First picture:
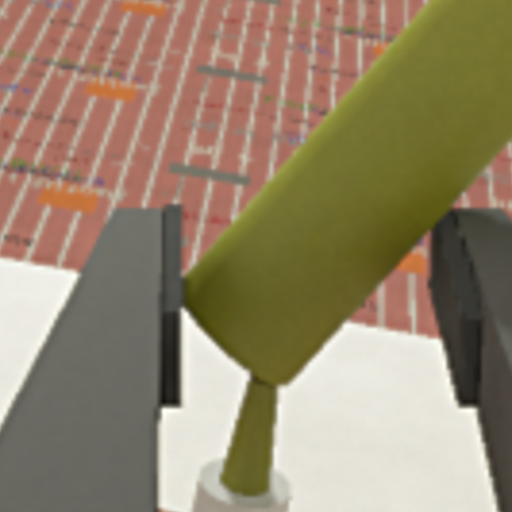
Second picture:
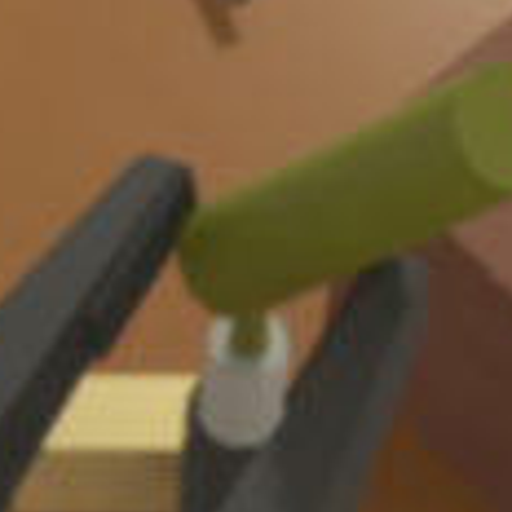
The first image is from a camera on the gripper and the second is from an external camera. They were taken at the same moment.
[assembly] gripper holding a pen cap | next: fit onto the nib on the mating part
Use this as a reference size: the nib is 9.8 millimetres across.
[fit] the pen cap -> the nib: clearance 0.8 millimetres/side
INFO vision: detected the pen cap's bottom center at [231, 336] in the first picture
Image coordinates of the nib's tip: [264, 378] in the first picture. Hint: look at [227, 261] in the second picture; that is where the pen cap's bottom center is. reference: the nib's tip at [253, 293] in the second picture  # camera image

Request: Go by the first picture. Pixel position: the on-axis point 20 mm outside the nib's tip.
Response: [301, 180]

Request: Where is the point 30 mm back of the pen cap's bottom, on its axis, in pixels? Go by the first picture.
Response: [448, 94]

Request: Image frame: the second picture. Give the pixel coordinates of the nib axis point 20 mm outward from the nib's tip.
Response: [263, 202]

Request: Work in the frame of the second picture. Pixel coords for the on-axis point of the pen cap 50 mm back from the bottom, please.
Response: [493, 135]

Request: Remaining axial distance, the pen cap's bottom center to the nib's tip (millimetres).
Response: 3.7 mm

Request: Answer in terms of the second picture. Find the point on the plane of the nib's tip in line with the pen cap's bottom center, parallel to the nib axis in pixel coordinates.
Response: [225, 278]

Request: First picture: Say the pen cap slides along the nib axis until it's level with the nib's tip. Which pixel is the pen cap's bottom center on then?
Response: [225, 371]

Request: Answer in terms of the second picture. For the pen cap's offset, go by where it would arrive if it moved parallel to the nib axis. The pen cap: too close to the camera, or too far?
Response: Too far

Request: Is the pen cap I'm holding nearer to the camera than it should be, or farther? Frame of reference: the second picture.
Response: It's farther than it should be.

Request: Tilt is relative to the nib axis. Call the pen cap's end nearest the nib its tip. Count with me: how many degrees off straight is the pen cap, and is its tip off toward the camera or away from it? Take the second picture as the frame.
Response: 9 degrees, away from the camera.

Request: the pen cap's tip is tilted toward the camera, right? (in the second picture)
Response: no

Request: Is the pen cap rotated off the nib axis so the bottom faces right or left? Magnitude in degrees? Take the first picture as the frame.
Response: Left, 31 degrees
